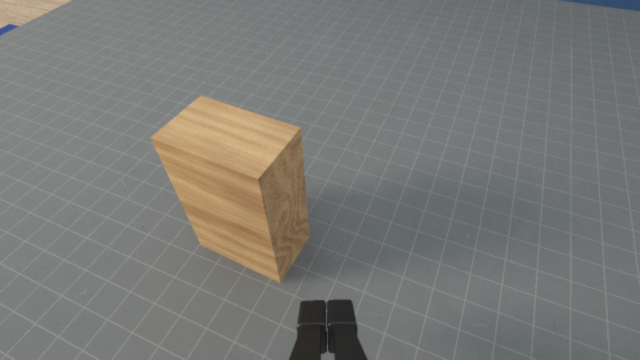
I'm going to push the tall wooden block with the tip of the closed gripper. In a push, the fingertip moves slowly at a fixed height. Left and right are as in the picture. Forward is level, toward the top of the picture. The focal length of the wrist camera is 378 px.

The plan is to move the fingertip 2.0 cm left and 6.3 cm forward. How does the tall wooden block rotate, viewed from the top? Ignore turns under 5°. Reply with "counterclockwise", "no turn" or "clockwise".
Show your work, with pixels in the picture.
The push goes from (326, 313) to (282, 180).
In the picture, it goes mostly up.
The center of mass is at (243, 195). Projected to the push's height, it's at (244, 201).
The push's line passes right of the center of mass.
Pushing up, right of the center of mass, turns it counterclockwise.
Answer: counterclockwise

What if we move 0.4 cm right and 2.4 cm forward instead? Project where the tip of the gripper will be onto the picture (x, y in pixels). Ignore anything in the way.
(335, 253)

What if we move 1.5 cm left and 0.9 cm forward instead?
(285, 290)

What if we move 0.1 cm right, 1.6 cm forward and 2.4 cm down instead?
(328, 298)

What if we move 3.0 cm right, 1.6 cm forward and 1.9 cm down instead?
(397, 293)

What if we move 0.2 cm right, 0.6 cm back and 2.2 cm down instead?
(332, 351)
